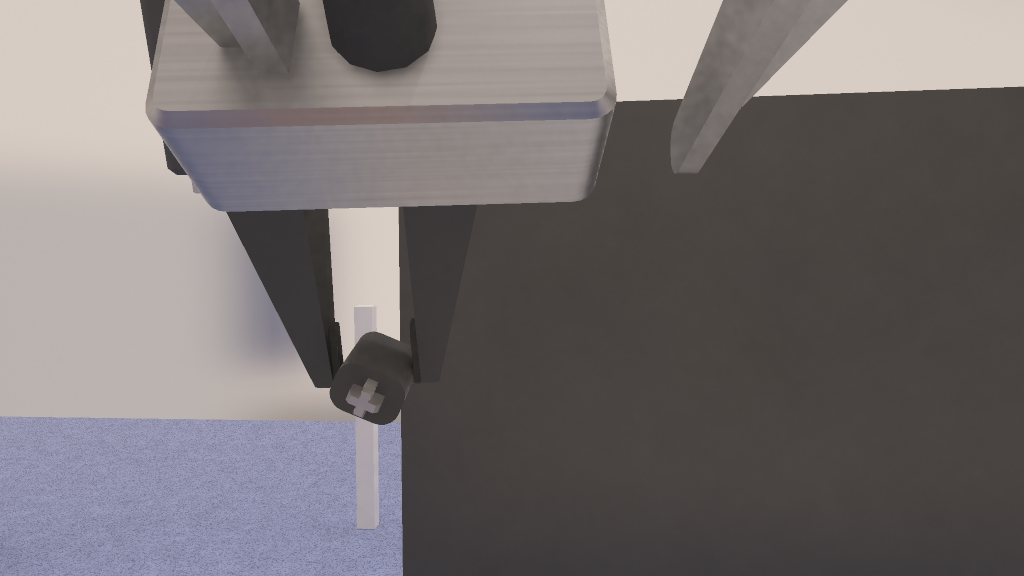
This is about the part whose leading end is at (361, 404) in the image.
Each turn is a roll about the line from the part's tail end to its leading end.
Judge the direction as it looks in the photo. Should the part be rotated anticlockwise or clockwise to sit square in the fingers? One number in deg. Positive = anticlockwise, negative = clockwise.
26.0
